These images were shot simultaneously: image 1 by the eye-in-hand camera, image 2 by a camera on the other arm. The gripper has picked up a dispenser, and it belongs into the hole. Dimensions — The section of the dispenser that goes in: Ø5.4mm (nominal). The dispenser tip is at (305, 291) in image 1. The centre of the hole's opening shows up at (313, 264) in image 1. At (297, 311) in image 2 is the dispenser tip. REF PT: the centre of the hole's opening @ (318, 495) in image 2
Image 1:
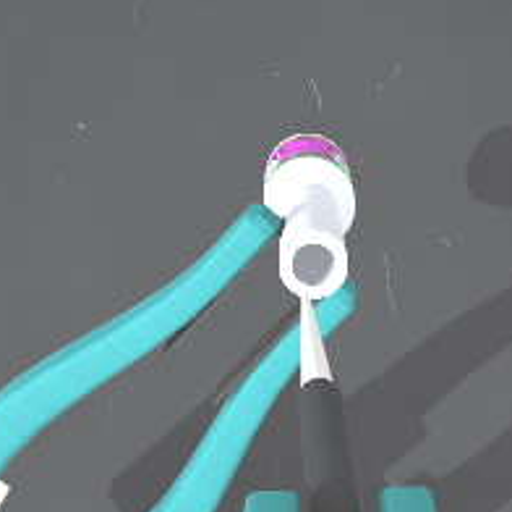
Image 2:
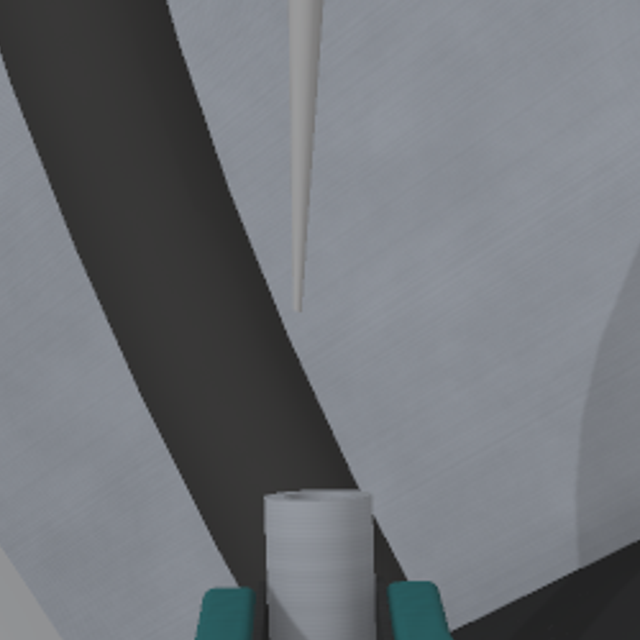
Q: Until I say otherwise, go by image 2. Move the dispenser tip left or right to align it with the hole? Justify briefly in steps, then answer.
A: Leading end at (297, 311), hole at (318, 495)
Gap along the axis ≈ 23.4 mm
Pushed straight in, it lands at (303, 496)
Its miss has a component of 15.0 px left
Scale that way ≈ 7.79 px/mm
Offset = 15.0 / 7.79 = 1.9 mm
=> Right
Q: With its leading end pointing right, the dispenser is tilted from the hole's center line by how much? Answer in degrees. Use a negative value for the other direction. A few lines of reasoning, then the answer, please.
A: Leading end at (297, 311)
30 mm back along its center line: (304, 64)
If it were straight, that would be at (289, 64)
The difference has a component of 14.9 px right
At about 8.15 px/mm, that's 14.9 / 8.15 = 1.8 mm
Its tail end leans asin(1.8 / 30) = 3° that way, so its leading end points left
=> -3
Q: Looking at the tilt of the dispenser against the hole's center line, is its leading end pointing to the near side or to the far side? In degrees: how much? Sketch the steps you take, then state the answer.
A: If it were straight, the dispenser would be seen about 92° from end-on
It's seen about 90° from end-on
Its tail end leans 92 - 90 = 2° to the near side, so its leading end points to the far side
=> 2 deg to the far side
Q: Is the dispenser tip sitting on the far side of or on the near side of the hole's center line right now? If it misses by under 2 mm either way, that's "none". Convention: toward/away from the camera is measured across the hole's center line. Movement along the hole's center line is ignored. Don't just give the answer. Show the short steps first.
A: Image 2: leading end at (297, 311), hole at (318, 495)
Image 1: leading end at (305, 291), hole at (313, 264)
Let g be the gap along the axis, d the offset away from image 2's camera, and s the offset to the right in image 2
s ≈ -1.9 mm
In image 2 it looks 23.2 mm out along the axis: 0.99 g + 0.1 d = 23.2
In image 1 it looks 4.8 mm out along the axis: 0.24 g - 0.69 d + 0.69 s = 4.8
Solving: g = 23.5 mm, d = -0.7 mm
=> none
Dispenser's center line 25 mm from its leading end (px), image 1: (311, 337)
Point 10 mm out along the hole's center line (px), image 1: (314, 277)
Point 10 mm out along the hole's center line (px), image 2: (315, 417)
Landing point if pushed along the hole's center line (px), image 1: (303, 261)
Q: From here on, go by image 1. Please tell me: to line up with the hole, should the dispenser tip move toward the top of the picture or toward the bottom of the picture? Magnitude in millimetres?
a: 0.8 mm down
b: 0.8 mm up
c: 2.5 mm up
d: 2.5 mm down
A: a
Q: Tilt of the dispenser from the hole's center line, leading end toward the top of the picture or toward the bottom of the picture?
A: Up
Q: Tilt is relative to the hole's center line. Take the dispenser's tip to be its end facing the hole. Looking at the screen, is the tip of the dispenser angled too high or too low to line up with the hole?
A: Too high
